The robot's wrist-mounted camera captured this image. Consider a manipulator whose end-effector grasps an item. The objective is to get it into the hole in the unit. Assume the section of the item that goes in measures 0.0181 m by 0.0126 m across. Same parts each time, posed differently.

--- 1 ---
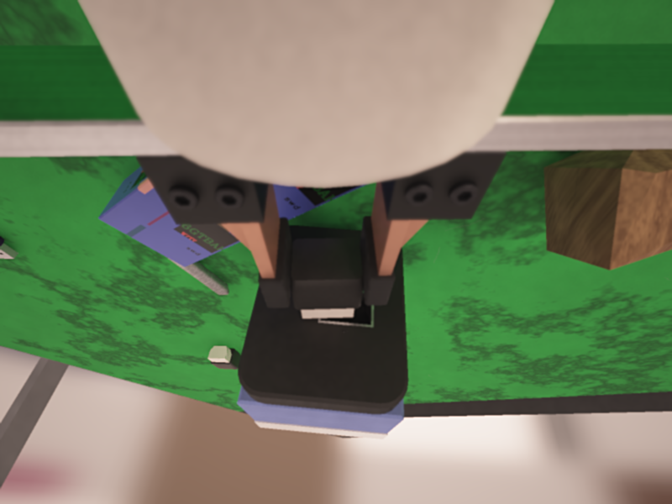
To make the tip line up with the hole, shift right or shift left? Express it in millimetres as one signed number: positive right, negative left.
+7

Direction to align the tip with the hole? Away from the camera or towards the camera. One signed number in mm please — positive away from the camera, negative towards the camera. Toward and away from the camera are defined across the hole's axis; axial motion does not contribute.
-1

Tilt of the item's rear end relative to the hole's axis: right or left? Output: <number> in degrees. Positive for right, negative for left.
-1

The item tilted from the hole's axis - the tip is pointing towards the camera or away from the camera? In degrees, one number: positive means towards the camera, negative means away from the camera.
-1
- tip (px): [327, 302]
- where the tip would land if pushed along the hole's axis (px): [327, 303]
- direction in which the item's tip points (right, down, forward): [-0.01, 0.57, 0.82]

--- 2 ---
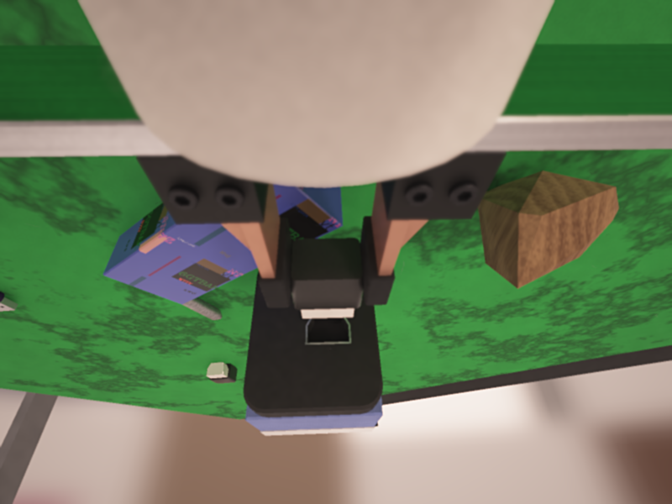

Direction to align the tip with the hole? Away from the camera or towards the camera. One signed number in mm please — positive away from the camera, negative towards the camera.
+2

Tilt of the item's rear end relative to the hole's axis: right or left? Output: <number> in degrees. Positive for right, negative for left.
0

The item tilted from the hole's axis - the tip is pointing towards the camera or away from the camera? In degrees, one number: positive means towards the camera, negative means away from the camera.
0
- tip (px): [327, 302]
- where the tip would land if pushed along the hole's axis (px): [328, 331]
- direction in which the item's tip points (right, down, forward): [-0.01, 0.57, 0.82]

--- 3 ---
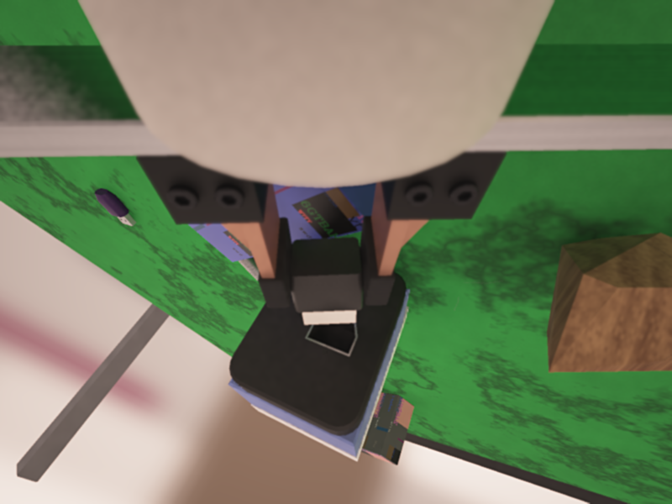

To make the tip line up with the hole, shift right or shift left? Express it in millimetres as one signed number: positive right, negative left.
0

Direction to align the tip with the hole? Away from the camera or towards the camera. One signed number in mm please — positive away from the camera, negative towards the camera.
0

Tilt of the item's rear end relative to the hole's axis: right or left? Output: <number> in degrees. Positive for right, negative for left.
+3

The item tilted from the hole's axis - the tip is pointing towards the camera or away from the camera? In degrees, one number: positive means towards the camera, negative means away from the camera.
+5
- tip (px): [329, 308]
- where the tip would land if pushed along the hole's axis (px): [334, 331]
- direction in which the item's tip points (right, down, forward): [0.03, 0.67, 0.74]

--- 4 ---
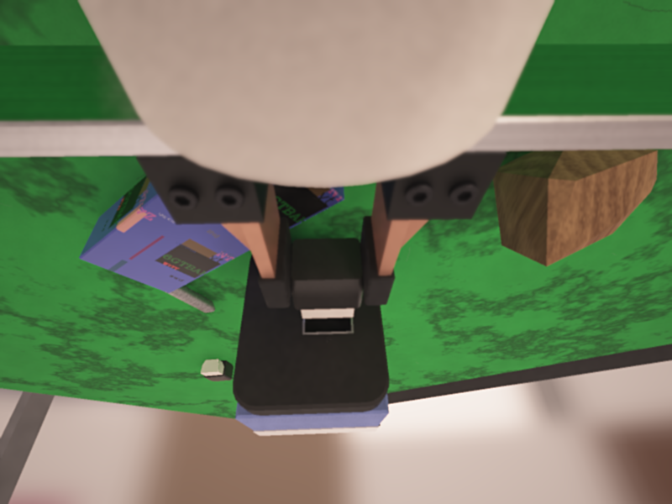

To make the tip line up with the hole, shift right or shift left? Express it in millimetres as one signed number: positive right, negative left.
0

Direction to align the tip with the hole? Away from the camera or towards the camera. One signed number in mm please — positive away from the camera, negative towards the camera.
0

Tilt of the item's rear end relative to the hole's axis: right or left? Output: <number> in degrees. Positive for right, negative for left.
0

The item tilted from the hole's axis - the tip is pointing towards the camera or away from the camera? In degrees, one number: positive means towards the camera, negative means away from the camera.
0
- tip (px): [327, 302]
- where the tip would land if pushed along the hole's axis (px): [327, 316]
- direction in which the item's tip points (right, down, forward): [-0.01, 0.57, 0.82]

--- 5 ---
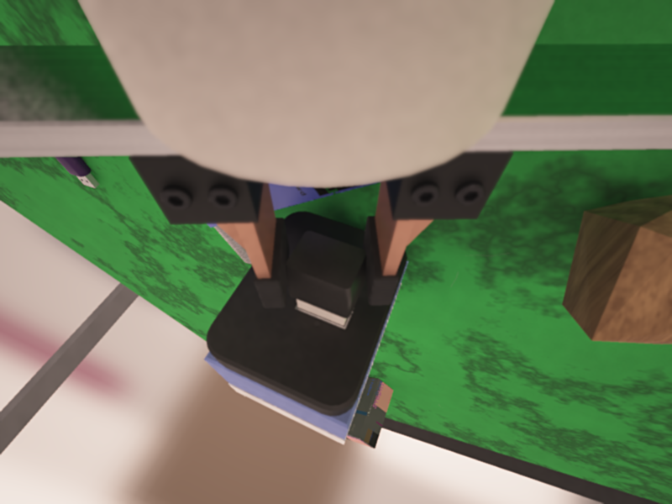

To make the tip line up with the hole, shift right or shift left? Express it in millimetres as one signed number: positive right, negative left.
0

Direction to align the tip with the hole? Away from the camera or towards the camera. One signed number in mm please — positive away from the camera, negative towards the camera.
0

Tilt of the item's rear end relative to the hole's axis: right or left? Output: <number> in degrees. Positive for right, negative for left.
0

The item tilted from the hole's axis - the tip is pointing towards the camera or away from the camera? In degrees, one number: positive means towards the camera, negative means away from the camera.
0
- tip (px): [327, 302]
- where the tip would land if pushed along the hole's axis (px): [327, 302]
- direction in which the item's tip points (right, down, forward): [-0.01, 0.57, 0.82]

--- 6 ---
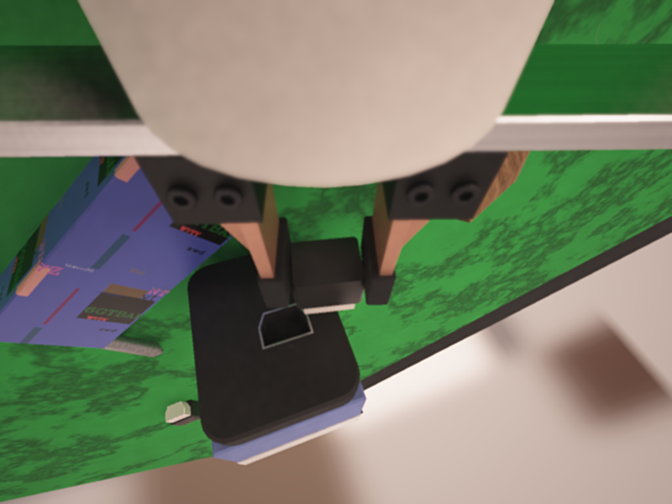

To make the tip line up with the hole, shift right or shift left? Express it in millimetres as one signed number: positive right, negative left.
-18

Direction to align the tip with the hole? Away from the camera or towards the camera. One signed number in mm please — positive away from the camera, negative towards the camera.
-3

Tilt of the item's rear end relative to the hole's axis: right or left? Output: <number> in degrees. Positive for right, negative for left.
-1

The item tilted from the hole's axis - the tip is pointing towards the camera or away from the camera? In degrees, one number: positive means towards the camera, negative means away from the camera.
-7
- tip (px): [327, 295]
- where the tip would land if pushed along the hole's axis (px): [328, 309]
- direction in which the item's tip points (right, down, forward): [-0.01, 0.47, 0.88]

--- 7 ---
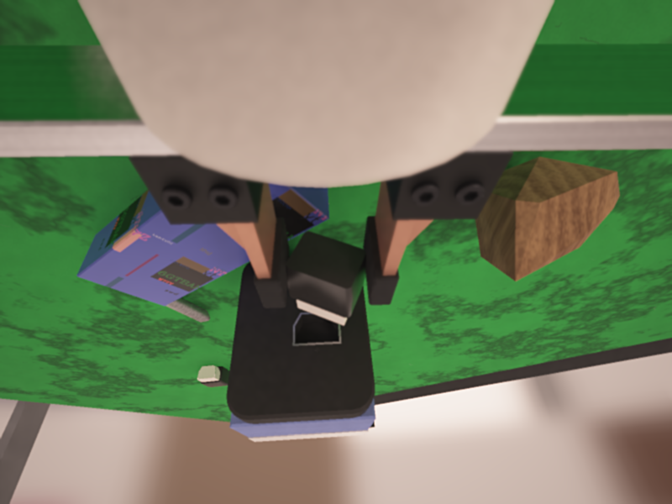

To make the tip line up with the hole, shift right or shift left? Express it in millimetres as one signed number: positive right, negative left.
-5

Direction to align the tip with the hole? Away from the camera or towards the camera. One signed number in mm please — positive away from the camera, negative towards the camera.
-1

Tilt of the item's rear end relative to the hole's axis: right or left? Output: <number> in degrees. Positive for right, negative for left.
0

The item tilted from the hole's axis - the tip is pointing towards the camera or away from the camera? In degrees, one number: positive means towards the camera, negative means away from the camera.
0
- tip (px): [327, 302]
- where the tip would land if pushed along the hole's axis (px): [327, 325]
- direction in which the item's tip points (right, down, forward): [-0.01, 0.57, 0.82]

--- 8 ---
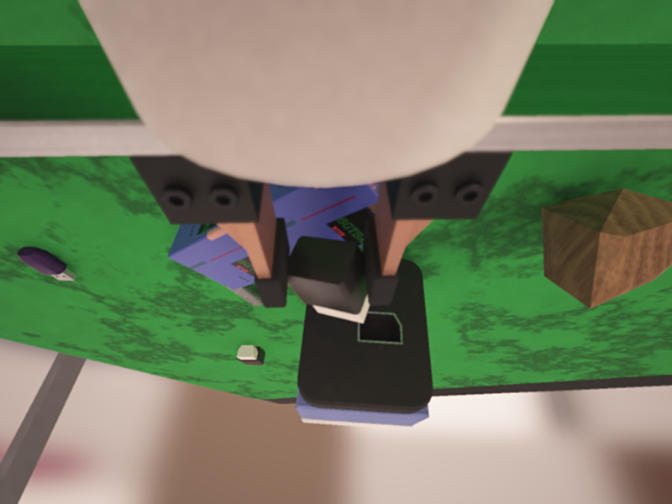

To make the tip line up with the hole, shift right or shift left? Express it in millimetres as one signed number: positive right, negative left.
+16

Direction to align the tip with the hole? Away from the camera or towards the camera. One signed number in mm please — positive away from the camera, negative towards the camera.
+7

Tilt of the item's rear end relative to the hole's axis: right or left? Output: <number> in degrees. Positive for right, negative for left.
-18
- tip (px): [346, 302]
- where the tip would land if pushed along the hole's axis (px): [343, 332]
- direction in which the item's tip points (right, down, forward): [0.30, 0.57, 0.77]
